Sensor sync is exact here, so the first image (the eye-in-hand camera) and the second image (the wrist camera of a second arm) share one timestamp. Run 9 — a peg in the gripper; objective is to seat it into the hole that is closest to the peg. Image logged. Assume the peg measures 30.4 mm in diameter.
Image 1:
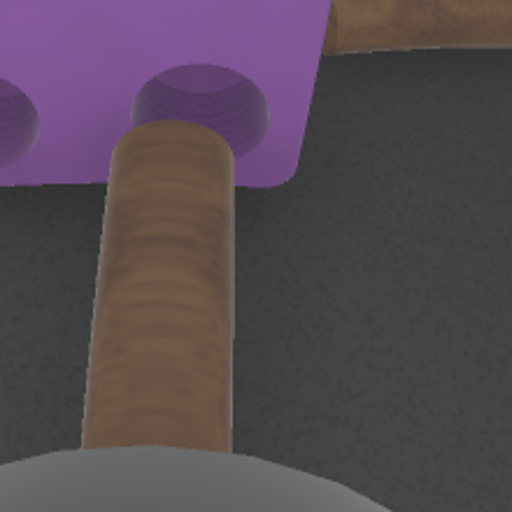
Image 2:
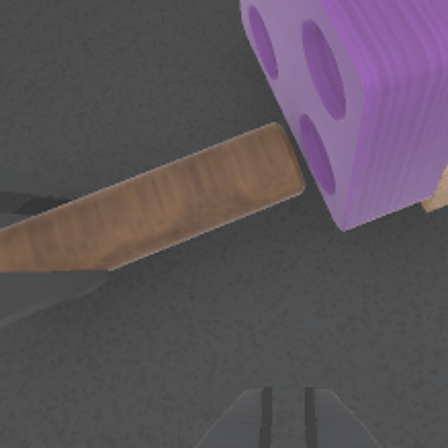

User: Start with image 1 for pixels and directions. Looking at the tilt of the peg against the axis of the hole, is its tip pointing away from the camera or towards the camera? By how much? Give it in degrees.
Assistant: Towards, 6°

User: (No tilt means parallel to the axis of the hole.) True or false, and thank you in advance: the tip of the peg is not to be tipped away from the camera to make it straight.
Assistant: False

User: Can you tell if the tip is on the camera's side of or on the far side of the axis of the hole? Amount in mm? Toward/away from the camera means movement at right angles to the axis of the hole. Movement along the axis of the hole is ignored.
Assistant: Far side, 6.8 mm

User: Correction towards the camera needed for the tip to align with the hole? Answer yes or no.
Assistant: Yes

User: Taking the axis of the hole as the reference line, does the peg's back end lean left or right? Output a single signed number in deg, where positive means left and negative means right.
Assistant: 1
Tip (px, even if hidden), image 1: [173, 156]
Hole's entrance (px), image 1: [200, 118]
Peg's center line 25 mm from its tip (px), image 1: [168, 234]
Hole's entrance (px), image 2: [317, 154]
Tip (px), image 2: [292, 155]
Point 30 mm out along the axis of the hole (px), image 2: [243, 181]
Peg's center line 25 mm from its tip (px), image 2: [233, 179]
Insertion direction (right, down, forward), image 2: [0.93, -0.33, 0.18]
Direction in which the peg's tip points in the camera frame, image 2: [0.93, -0.37, 0.09]
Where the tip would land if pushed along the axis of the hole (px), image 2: [310, 149]
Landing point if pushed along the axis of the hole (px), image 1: [173, 137]

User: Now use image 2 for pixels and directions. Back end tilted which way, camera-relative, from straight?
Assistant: Away from the camera.
